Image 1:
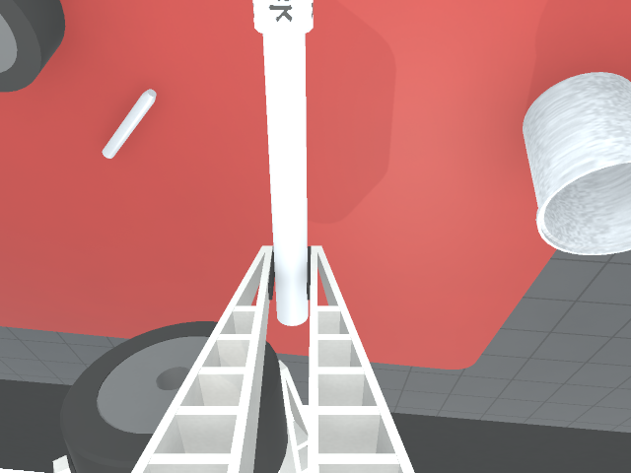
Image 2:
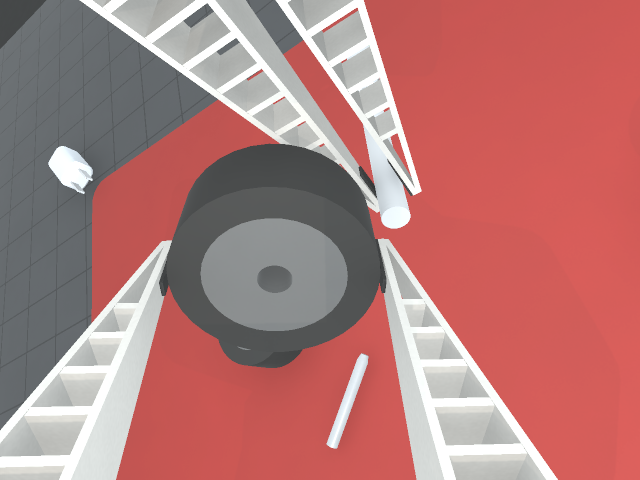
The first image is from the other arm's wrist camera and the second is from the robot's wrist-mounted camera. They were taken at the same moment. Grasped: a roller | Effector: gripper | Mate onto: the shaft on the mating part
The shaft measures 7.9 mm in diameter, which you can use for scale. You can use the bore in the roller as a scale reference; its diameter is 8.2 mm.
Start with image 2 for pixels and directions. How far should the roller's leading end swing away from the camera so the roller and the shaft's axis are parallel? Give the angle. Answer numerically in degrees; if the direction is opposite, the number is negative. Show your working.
If it were straight, the roller would be seen about 42° from end-on
It's seen about 34° from end-on
Its rear end leans 42 - 34 = 8° closer to the camera, so its leading end points farther from the camera
So: -8
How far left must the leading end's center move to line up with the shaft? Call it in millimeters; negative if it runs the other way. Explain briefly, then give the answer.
Leading end at x=277, y=227, shaft at x=395, y=217
Gap along the axis ≈ 3.8 mm
Pushed straight on, it lands at x=277, y=218
Its miss has a component of 117.5 px left
Scale that way ≈ 3.71 px/mm
Offset = 117.5 / 3.71 = 31.7 mm
So: -31.7
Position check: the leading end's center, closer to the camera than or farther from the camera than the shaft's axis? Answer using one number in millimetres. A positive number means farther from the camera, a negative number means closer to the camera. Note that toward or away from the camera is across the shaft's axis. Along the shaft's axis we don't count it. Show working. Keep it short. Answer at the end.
Image 2: leading end at x=277, y=227, shaft at x=395, y=217
Image 1: leading end at x=173, y=378, shaft at x=292, y=315
Let g be the gap along the axis, d the offset away from image 2's camera, and s the offset to the right in image 2
s ≈ -31.7 mm
In image 2 it looks -4.3 mm out along the axis: 0.67 g + 0.73 d + 0.13 s = -4.3
In image 1 it looks 13.1 mm out along the axis: 0.77 g - 0.58 d - 0.25 s = 13.1
Solving: g = 3.9 mm, d = -3.8 mm
So: -3.8
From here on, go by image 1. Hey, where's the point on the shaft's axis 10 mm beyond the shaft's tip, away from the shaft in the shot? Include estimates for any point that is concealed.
x=293, y=345
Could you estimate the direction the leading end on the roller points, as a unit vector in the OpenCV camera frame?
[-0.07, -0.91, -0.40]
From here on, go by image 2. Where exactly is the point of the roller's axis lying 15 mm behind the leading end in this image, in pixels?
x=275, y=262
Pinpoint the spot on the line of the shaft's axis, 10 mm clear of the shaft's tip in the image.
x=401, y=243
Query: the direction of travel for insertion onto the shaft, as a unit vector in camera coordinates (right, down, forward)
[-0.04, -0.69, 0.72]
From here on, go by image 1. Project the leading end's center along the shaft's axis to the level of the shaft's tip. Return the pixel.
x=171, y=366
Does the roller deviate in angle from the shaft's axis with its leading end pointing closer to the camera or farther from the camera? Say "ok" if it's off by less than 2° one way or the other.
Farther
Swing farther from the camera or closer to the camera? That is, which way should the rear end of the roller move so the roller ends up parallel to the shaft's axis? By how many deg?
8° farther
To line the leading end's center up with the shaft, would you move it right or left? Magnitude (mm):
29.7 mm right
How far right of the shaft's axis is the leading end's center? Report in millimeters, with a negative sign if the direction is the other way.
-29.7
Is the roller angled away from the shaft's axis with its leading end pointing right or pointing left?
Left
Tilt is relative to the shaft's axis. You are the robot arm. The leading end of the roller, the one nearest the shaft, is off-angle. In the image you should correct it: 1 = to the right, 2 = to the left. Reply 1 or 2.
1
